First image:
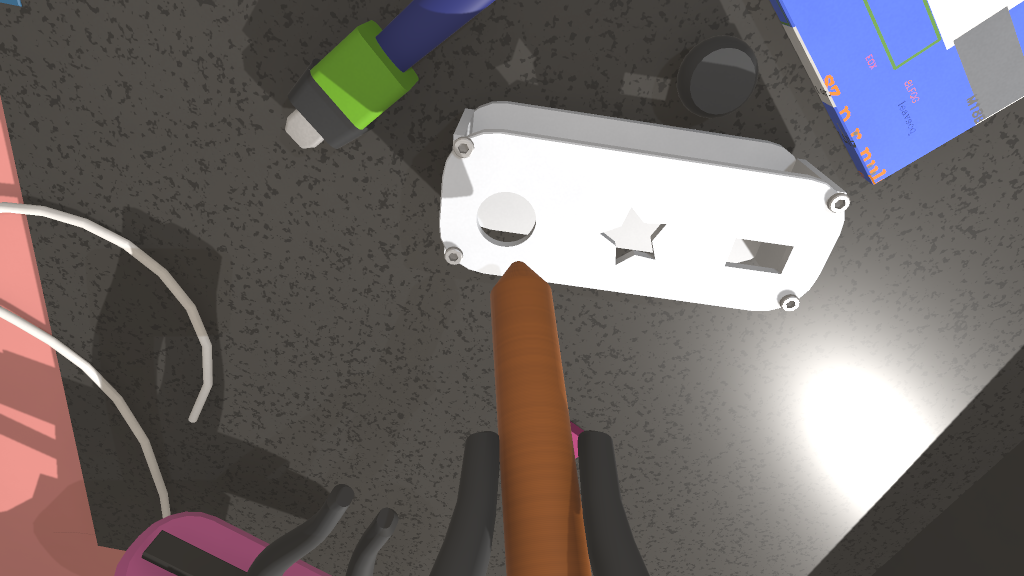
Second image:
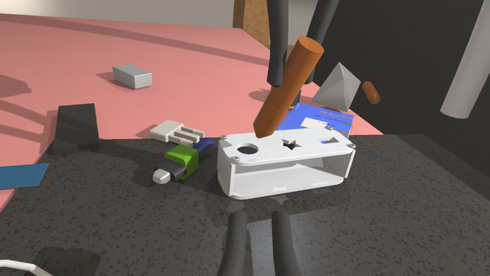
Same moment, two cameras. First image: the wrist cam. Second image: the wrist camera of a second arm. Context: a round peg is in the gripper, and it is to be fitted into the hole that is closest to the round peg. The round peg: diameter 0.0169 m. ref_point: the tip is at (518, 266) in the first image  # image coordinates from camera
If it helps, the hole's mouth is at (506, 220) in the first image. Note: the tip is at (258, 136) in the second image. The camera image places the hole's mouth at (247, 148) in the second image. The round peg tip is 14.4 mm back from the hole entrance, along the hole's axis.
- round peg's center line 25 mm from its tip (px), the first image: (525, 341)
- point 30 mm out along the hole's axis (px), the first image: (500, 269)
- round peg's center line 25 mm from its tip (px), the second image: (271, 113)
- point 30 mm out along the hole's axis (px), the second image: (251, 114)
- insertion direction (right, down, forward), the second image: [-0.09, 0.88, 0.47]
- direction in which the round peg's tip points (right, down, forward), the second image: [-0.35, 0.65, 0.67]
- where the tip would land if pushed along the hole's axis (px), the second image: (256, 152)
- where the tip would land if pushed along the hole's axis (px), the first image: (519, 242)
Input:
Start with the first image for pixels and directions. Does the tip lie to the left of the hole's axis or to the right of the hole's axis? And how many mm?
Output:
right, 4.6 mm
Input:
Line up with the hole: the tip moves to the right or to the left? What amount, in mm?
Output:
left, 4.6 mm
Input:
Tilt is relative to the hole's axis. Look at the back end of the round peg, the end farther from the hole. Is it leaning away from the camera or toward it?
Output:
Away
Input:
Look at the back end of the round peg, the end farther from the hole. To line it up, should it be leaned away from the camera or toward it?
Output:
Toward it
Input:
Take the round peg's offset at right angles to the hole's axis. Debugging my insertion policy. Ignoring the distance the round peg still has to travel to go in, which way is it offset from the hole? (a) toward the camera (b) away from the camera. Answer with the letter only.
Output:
b
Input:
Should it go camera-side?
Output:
Yes.
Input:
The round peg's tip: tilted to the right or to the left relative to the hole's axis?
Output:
left
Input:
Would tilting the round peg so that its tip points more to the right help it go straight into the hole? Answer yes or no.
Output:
yes
